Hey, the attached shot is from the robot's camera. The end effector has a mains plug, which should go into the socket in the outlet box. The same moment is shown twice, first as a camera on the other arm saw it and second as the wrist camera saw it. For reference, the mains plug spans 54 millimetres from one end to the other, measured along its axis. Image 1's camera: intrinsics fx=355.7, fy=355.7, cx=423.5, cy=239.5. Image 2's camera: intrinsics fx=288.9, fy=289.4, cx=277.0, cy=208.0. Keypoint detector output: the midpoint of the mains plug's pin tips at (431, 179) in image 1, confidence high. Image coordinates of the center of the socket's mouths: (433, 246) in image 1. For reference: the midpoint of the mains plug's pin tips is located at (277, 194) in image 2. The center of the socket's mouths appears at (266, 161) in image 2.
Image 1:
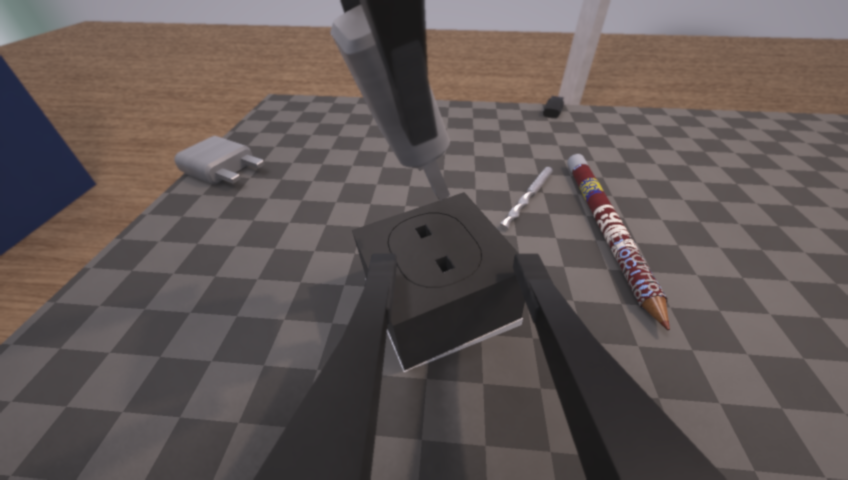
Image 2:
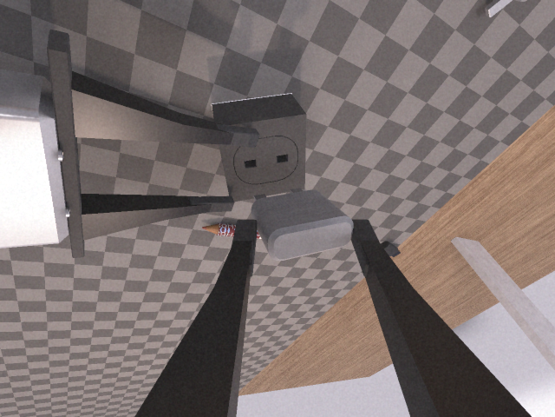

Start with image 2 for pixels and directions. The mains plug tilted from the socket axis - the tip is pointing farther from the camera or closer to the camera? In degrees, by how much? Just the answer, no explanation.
Farther, 14 degrees
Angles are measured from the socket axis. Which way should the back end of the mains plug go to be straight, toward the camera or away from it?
Away from the camera, by 14°.
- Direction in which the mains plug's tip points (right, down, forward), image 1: [0.35, 0.65, 0.68]
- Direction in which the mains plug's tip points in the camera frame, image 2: [-0.29, -0.40, 0.87]
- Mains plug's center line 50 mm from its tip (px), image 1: (367, 35)
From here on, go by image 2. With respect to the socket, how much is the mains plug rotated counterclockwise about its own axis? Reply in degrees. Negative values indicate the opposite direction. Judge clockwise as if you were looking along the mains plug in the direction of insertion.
-4
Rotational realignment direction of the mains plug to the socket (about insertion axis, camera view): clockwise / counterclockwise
counterclockwise
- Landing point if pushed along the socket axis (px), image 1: (436, 246)
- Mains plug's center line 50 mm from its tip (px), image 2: (310, 236)
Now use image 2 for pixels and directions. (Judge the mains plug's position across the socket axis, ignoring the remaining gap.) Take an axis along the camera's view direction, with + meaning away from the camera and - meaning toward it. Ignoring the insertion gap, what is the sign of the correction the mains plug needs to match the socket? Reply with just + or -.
-
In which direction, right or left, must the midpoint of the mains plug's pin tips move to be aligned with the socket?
Right
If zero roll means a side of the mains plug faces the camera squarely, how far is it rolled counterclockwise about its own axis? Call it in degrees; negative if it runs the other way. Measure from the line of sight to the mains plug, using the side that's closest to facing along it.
-32
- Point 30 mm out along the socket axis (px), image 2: (276, 187)
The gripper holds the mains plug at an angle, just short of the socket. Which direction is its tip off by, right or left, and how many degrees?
Left, 8 degrees
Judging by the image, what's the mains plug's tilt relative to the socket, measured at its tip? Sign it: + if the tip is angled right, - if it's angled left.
-8°
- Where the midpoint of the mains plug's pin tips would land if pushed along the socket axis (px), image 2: (265, 163)
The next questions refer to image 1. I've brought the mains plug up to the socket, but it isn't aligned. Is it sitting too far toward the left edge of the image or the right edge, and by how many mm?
The right edge, 1 mm
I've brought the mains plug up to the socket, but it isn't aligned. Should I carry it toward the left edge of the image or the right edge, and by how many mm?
The left edge, 1 mm
